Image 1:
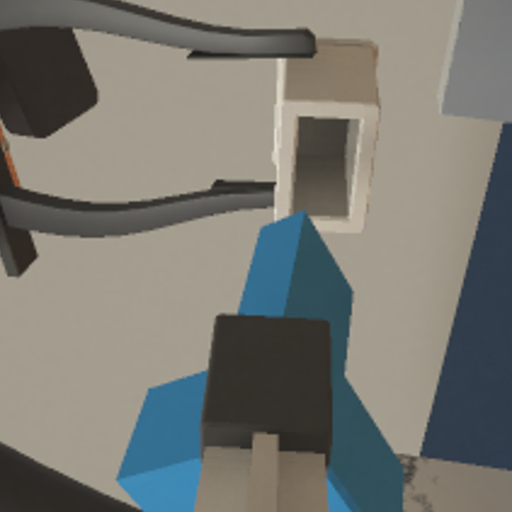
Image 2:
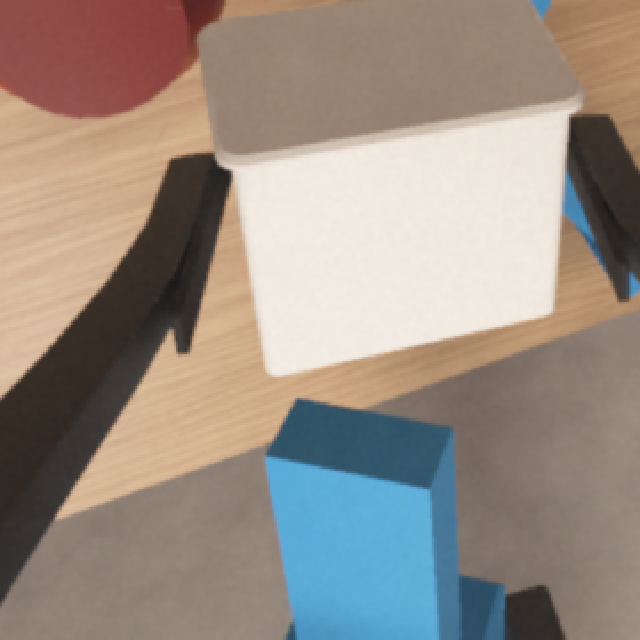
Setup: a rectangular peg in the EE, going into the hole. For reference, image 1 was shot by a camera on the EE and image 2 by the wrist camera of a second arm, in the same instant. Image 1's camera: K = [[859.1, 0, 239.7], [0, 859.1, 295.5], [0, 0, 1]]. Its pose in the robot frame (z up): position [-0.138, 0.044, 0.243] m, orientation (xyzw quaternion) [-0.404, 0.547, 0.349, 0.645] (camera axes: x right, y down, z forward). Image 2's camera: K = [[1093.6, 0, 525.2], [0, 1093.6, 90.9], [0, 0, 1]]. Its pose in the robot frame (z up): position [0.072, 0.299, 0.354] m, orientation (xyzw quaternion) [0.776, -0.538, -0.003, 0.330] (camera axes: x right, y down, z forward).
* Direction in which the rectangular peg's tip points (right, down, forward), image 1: [0.17, -0.61, 0.77]
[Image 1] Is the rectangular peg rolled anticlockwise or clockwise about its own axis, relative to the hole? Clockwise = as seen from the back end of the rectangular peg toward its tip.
Anticlockwise
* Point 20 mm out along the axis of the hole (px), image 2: (401, 370)
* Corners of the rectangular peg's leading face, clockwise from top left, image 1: (260, 227), (305, 209), (353, 291), (310, 306)
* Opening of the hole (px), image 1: (324, 170)
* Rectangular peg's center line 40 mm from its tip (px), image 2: (377, 602)
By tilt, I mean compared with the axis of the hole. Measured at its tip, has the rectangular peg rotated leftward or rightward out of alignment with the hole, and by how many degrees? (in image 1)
Rightward, 6°
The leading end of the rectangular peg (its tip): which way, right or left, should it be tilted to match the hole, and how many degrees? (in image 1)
Left, 6°
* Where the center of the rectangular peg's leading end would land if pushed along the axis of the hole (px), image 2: (348, 309)
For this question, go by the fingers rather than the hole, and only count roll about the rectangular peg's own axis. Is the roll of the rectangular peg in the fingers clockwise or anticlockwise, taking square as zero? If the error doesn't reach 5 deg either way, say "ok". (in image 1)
Anticlockwise
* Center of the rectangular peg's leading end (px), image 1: (308, 259)
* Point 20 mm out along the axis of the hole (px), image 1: (325, 212)
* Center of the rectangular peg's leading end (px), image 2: (360, 441)
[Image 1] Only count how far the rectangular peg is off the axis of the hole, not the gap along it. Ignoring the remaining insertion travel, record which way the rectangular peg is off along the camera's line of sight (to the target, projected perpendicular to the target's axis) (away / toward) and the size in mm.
Away, 7.1 mm
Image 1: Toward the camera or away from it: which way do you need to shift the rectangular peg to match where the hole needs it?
Toward
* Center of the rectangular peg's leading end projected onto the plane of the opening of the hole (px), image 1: (308, 194)
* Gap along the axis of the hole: 29.5 mm
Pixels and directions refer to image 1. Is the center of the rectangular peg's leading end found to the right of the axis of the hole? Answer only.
No
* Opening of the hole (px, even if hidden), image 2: (396, 278)
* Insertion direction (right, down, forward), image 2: [0.04, -0.79, -0.61]
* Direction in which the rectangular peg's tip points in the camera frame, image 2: [0.01, -0.85, -0.53]
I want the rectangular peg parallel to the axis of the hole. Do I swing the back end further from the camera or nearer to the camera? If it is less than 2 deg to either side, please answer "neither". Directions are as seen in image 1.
neither
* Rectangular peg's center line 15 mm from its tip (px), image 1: (300, 298)
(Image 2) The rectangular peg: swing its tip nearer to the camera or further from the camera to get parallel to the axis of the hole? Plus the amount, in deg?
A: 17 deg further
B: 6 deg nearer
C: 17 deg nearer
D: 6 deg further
B
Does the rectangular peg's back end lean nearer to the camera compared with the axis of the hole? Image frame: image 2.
Yes
